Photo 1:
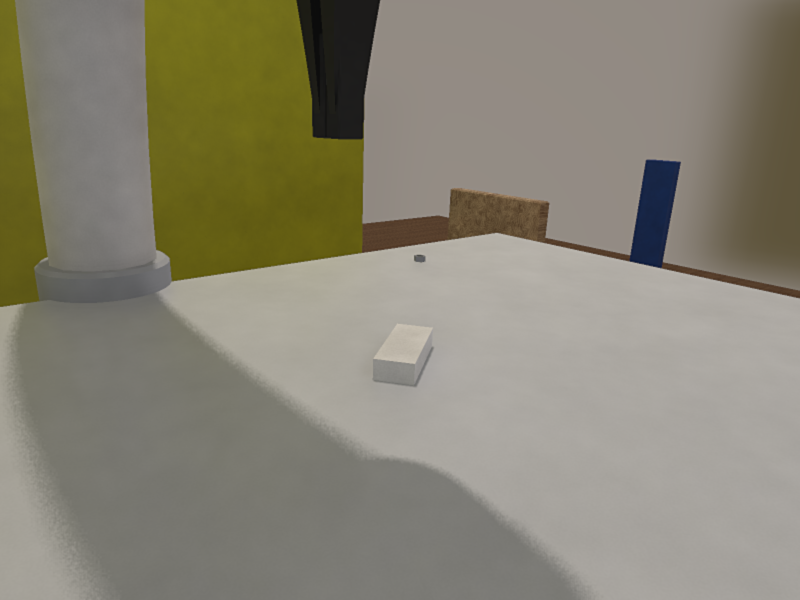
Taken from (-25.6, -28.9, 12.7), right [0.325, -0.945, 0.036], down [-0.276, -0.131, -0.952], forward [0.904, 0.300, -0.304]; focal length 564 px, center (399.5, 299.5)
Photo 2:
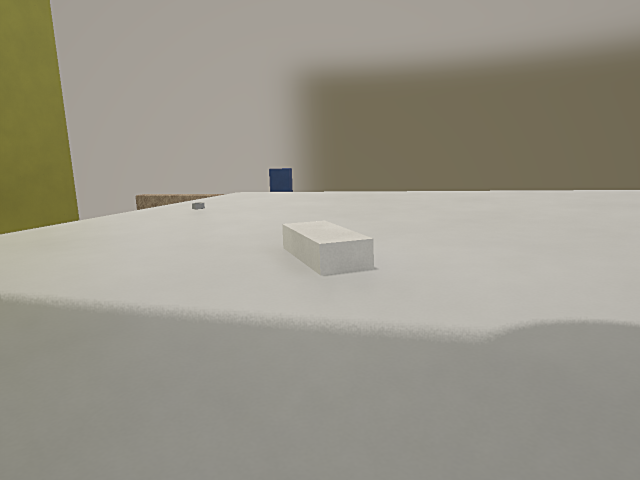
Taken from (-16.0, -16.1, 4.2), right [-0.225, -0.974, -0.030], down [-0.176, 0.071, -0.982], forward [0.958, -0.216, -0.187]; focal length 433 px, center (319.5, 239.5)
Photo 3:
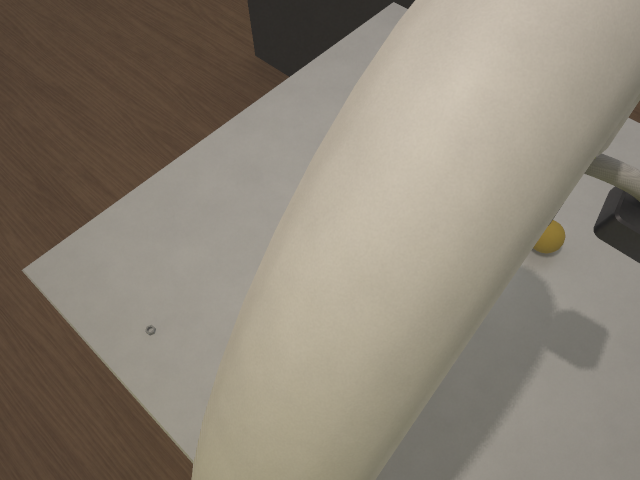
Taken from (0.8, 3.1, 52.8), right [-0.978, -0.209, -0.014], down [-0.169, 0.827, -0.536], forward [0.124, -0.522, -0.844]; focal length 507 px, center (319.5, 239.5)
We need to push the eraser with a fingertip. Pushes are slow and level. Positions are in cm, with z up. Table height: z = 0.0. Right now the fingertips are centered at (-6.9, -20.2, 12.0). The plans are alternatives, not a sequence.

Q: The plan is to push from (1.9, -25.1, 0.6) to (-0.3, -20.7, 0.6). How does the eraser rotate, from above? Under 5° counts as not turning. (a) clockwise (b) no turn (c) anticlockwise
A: a

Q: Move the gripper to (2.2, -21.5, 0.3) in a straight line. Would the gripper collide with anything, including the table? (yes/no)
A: yes

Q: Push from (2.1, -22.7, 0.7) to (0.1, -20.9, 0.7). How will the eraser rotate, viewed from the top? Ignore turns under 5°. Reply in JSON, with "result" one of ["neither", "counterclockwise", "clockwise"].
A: {"result": "clockwise"}

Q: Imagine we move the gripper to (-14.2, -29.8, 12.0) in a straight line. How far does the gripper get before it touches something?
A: All the way

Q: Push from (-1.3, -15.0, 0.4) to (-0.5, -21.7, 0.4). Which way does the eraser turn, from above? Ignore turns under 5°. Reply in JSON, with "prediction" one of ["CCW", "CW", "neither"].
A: {"prediction": "CCW"}

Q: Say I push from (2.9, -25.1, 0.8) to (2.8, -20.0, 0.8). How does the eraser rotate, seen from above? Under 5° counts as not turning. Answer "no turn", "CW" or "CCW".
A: CCW
